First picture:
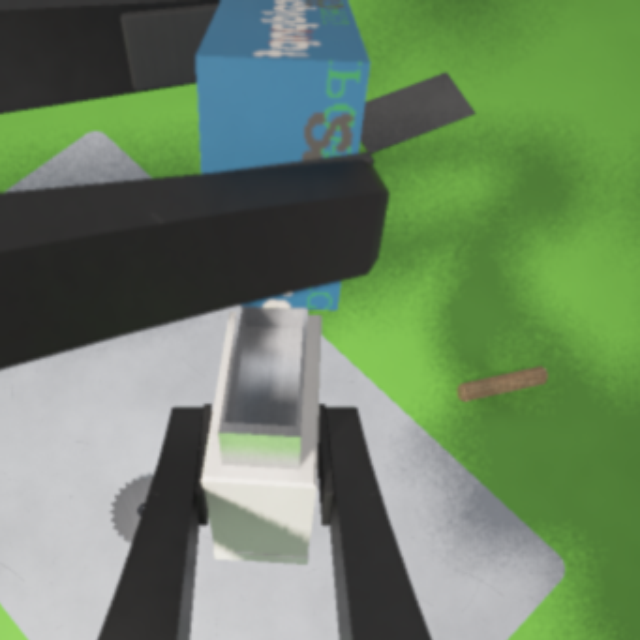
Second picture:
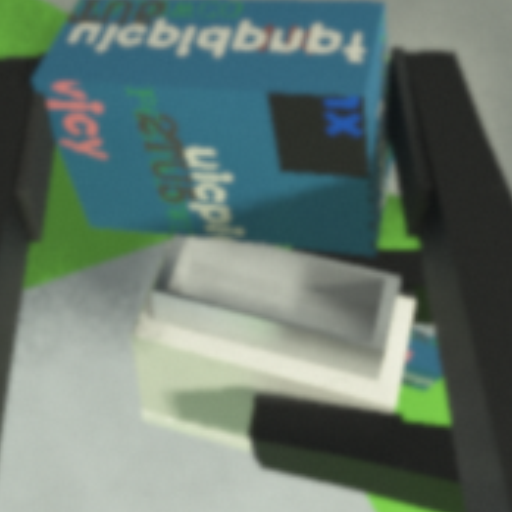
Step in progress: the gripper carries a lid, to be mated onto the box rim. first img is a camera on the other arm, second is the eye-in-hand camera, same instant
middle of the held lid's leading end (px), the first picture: (275, 238)
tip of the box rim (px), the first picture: (267, 353)
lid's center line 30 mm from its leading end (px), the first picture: (284, 23)
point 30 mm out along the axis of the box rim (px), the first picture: (266, 212)
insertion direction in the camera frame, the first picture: [0.01, 0.57, 0.82]
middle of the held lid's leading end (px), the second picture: (241, 194)
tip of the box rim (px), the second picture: (276, 283)
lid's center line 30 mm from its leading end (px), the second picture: (208, 44)
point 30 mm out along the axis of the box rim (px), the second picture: (283, 171)
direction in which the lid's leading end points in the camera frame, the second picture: [0.17, 0.72, 0.67]
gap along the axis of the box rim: 21 mm
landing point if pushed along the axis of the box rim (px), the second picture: (240, 270)
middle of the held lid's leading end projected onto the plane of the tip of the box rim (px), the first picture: (275, 329)

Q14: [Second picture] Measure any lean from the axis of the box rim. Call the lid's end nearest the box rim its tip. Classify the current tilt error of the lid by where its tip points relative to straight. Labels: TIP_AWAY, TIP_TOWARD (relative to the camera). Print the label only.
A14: TIP_TOWARD

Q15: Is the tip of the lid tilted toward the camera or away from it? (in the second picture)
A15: toward

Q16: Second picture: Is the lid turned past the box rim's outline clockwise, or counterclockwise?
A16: counterclockwise

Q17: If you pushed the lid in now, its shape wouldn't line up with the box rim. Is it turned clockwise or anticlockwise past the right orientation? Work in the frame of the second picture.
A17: It's turned anticlockwise past it.

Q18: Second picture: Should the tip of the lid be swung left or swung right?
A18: It should be swung left.

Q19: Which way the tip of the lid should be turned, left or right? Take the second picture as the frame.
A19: It should be turned to the left.

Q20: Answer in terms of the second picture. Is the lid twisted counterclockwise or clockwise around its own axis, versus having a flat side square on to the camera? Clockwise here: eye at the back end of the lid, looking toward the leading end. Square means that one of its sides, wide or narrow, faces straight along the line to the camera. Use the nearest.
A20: clockwise

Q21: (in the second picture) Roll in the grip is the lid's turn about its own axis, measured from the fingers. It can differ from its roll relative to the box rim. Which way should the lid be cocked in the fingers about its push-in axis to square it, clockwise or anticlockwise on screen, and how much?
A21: anticlockwise, 15°

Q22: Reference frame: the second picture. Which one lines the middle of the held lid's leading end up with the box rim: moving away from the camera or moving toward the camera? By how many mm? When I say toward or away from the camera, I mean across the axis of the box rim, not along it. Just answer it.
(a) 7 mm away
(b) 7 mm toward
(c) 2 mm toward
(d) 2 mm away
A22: c

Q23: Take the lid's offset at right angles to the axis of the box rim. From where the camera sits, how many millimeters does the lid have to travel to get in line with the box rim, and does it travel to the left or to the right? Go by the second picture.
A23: 6 mm, to the right

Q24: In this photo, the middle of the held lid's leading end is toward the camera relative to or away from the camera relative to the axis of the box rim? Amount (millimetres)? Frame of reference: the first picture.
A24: away, 6 mm

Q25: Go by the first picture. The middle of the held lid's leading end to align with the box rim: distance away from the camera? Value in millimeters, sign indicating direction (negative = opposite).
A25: -6
